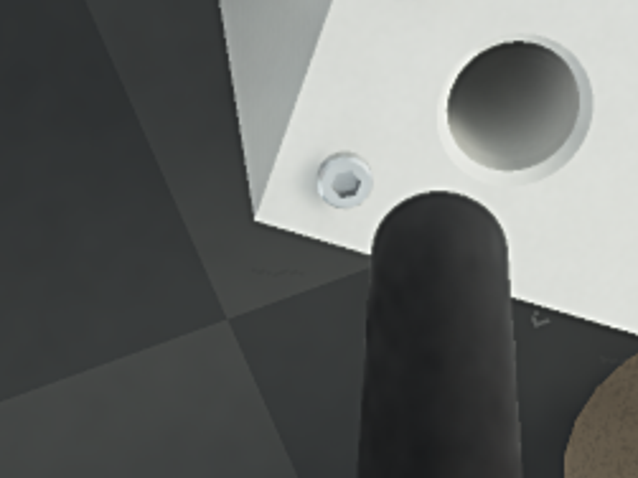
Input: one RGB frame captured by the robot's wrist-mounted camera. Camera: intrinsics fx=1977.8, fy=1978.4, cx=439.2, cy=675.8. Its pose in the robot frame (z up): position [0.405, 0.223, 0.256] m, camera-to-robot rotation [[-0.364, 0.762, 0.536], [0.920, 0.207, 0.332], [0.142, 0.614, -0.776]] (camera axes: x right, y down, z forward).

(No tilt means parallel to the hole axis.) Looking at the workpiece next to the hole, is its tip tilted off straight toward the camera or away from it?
Its tip is tilted off away from the camera.

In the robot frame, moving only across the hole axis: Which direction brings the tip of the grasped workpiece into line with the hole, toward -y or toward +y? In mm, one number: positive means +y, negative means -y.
6.2
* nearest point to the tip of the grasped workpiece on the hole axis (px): [552, 196]
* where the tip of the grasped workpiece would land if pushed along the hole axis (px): [411, 161]

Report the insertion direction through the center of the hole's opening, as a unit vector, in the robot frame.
[0.00, 0.00, -1.00]
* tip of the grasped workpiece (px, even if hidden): [439, 249]
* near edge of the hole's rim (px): [493, 50]

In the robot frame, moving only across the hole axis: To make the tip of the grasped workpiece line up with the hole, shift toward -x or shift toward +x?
-x

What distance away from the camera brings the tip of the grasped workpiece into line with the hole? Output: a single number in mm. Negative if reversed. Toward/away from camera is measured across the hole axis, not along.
-0.6

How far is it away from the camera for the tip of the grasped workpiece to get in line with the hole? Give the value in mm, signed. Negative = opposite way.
-0.6
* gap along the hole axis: 15.3 mm

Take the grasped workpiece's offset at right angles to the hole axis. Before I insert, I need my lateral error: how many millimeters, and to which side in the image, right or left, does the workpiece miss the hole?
8.8 mm, left

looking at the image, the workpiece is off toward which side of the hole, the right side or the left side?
the left side
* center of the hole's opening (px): [515, 112]
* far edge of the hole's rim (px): [536, 170]
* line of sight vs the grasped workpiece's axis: 25.3 degrees

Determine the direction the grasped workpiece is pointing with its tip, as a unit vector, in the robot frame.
[-0.04, 0.14, -0.99]
